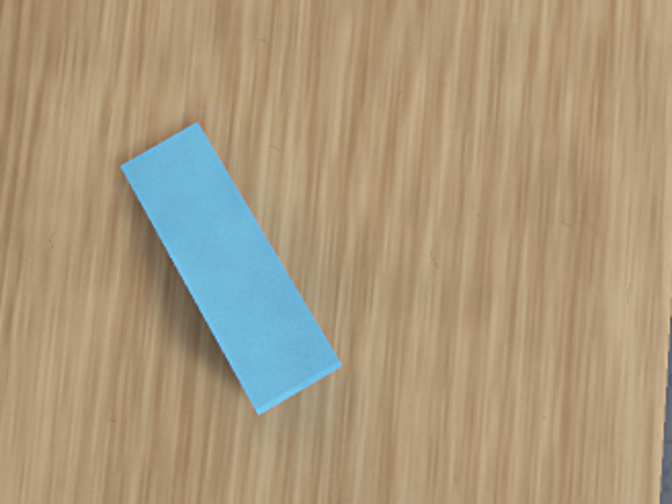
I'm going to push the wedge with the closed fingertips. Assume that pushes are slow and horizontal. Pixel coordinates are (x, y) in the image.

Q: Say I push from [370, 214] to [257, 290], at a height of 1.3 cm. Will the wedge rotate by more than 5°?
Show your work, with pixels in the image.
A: In the image, it goes mostly left.
The center of mass is at [247, 297].
The push's line passes through the center of mass.
Pushing left, through the center of mass, slides it with almost no turn.
Answer: No
